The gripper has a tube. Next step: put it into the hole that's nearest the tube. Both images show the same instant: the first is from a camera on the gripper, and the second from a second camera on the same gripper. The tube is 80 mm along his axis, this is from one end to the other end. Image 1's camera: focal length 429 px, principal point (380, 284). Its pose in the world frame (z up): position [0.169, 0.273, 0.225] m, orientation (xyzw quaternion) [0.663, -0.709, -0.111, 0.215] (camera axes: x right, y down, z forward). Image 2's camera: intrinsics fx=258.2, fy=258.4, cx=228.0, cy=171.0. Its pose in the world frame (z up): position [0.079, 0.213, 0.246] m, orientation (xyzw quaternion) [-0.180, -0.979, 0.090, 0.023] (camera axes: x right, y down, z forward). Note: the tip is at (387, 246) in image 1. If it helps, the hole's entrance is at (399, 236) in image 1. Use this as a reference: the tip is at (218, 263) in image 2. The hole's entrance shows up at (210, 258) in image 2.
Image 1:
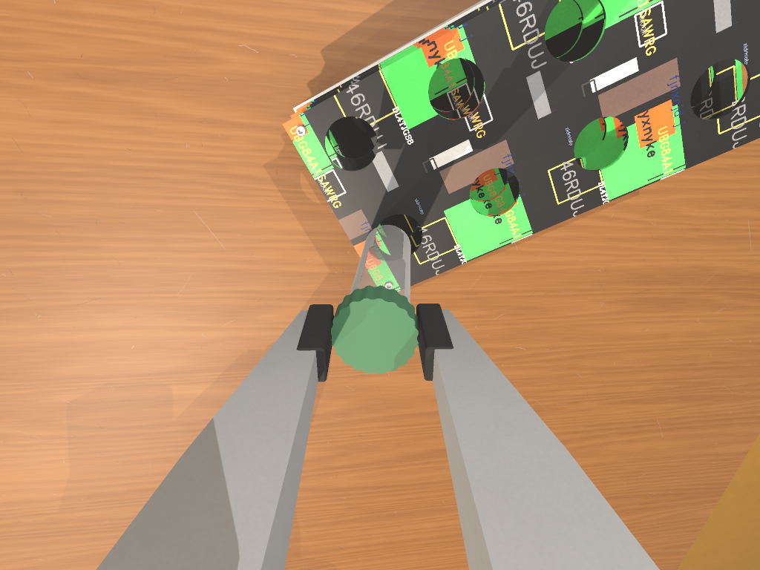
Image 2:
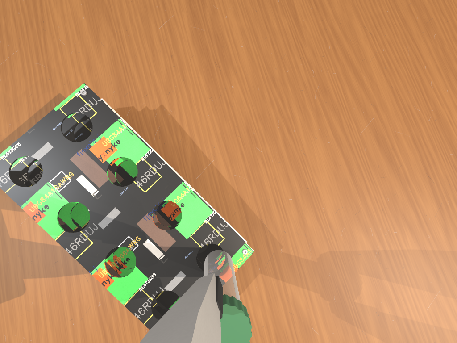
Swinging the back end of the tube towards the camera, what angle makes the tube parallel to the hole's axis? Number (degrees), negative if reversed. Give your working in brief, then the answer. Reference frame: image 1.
If it were straight, the tube would be seen about 26° from end-on
It's seen about 20° from end-on
Its back end leans 26 - 20 = 6° closer to the camera, so its tip points farther from the camera
So: -6

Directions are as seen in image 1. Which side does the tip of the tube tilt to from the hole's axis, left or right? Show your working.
Tip at (387, 246)
50 mm back along its center line: (380, 293)
If it were straight, that would be at (391, 305)
The difference has a component of 9.8 px left
At about 2.75 px/mm, that's 9.8 / 2.75 = 3.6 mm
Its back end leans asin(3.6 / 50) = 4° that way, so its tip points right
So: Right

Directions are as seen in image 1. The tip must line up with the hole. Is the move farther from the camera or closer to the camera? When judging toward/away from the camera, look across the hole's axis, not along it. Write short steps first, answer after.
Image 1: tip at (387, 246), hole at (399, 236)
Image 2: tip at (218, 263), hole at (210, 258)
Let g be the gap along the axis, d the offset away from image 1's camera, and s the offset to the right in image 1
s ≈ -5.6 mm
In image 1 it looks 3.7 mm out along the axis: 0.42 g + 0.91 d + 0.03 s = 3.7
In image 2 it looks 4.6 mm across the axis (right is positive): 0.98 d - 0.2 s = 4.6
Solving: g = 1.5 mm, d = 3.6 mm
So: Closer
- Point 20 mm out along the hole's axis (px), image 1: (401, 256)
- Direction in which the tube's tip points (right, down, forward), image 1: [0.07, -0.42, 0.90]
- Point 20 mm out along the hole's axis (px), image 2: (212, 266)
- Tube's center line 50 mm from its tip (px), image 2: (220, 298)
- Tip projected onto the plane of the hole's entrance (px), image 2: (218, 262)
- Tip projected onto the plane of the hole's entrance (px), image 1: (387, 244)

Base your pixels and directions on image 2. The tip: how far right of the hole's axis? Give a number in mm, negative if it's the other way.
+4.4

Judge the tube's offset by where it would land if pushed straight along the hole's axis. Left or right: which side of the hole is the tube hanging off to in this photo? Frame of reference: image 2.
right

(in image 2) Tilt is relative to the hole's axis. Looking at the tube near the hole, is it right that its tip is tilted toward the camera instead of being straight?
Yes

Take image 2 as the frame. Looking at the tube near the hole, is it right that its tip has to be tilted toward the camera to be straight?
No
